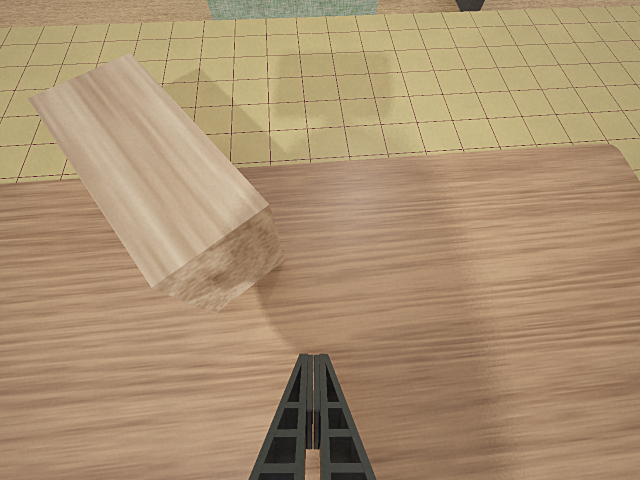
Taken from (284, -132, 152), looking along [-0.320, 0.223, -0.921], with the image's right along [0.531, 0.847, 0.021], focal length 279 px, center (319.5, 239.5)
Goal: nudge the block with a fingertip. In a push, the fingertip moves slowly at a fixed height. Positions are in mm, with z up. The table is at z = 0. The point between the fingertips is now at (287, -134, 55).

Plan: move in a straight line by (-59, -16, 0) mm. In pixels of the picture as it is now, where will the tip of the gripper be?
(193, 248)

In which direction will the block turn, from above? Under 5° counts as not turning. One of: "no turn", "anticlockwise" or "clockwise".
no turn

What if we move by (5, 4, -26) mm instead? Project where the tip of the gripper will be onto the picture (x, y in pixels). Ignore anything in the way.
(329, 374)

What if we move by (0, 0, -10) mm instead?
(313, 370)
